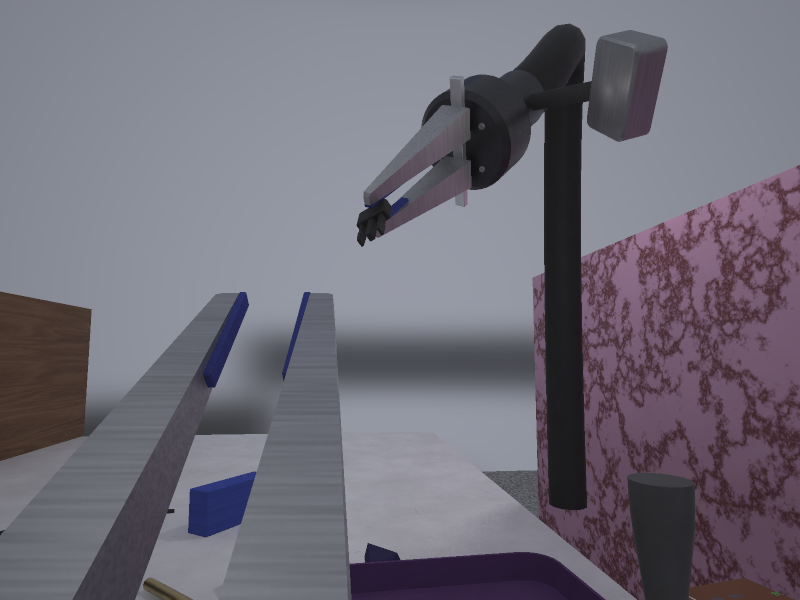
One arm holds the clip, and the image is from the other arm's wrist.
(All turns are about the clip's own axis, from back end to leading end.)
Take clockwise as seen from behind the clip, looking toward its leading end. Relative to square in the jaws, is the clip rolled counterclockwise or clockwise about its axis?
Clockwise
